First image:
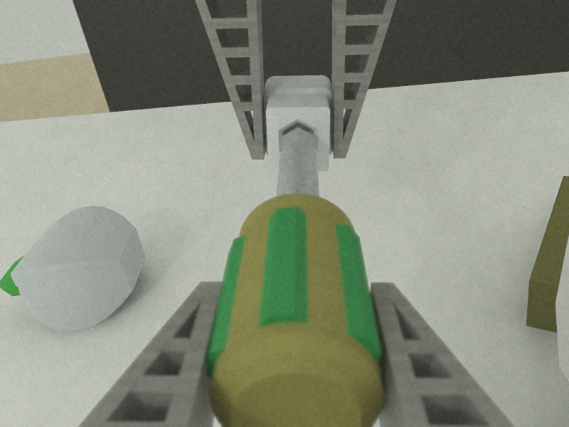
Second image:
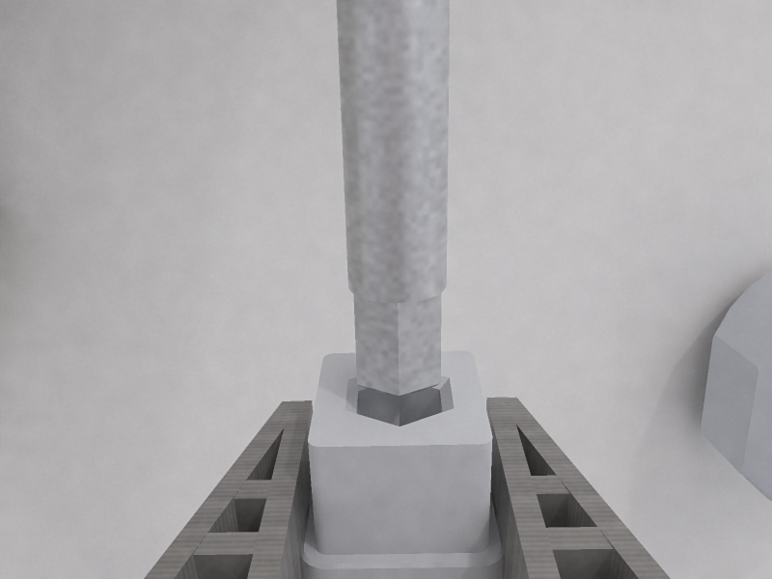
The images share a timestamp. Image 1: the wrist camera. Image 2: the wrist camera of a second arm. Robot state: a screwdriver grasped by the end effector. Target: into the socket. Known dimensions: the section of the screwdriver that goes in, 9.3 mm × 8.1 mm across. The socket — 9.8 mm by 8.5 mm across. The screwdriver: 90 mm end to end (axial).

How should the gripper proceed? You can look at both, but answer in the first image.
It's lined up and straight, so push it straight in.
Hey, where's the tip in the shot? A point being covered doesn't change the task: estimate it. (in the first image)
(298, 143)
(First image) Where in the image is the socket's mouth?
(298, 140)
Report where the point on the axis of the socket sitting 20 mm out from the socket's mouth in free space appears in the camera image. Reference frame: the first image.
(298, 171)
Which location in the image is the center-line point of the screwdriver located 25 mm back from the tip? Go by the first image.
(297, 184)
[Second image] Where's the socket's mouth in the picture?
(399, 393)
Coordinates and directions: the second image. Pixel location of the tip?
(398, 377)
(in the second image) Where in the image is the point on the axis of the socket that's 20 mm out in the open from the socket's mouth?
(395, 200)
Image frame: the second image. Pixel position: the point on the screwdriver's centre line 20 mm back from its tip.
(395, 180)
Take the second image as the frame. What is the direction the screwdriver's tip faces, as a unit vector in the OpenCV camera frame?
[0.02, 0.93, 0.37]
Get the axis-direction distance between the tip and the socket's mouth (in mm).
1.9
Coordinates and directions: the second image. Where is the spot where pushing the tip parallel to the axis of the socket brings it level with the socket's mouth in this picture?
(399, 393)
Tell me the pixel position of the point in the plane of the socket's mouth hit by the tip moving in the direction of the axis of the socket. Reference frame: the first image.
(298, 140)
